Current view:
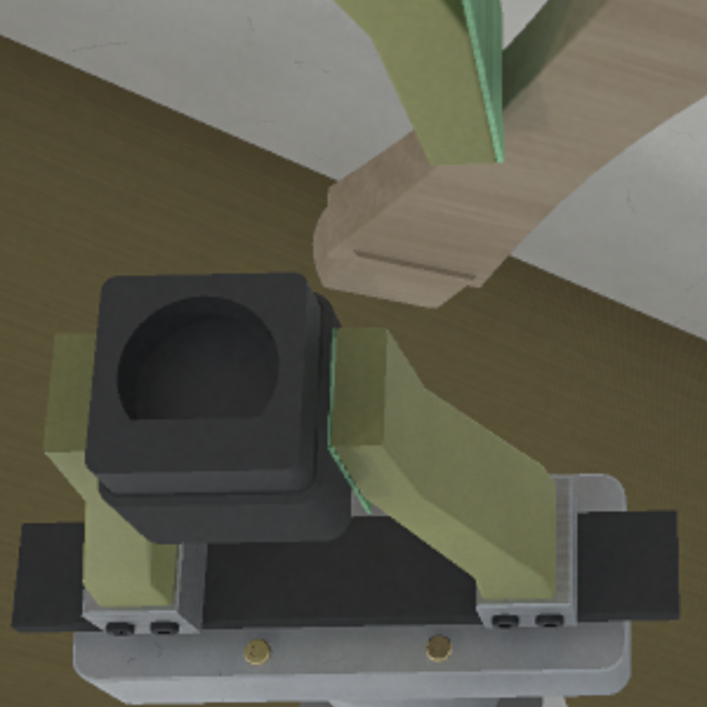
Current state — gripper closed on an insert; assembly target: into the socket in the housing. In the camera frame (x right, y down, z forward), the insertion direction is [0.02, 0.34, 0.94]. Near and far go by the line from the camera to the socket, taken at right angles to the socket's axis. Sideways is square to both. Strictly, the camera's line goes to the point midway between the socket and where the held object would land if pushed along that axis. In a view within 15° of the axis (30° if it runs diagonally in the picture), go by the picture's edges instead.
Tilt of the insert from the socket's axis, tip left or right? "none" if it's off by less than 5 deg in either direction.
left
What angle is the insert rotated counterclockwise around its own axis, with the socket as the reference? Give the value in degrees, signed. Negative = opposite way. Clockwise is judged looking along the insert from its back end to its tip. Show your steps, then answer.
Across its tip, its midline runs from (313, 247) to (442, 273)
Matched to the socket, that would run from (313, 246) to (442, 274)
So it's rolled about 1° counterclockwise
Answer: 1
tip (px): (379, 260)
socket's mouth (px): (198, 371)
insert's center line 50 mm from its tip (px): (577, 90)
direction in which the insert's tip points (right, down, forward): [-0.53, 0.29, 0.80]
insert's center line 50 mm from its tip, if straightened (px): (298, 54)
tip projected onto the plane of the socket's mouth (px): (393, 296)
